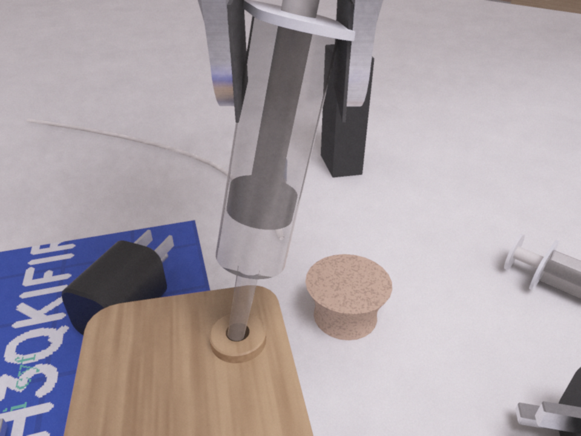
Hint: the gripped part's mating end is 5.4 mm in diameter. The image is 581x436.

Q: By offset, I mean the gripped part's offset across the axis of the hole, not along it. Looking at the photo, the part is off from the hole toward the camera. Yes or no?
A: Yes
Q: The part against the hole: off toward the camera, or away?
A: toward the camera
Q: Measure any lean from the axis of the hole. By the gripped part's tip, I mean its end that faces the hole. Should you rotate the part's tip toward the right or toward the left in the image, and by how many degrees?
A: Toward the right, 13°
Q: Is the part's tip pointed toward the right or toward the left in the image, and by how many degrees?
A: Toward the left, 13°
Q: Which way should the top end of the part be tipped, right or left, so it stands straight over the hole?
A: It should be tipped left.
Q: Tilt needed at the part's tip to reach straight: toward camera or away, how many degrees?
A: Away, 6°
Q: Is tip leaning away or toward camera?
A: toward
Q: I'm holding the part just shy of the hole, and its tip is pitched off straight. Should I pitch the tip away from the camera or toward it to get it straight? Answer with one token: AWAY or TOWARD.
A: AWAY
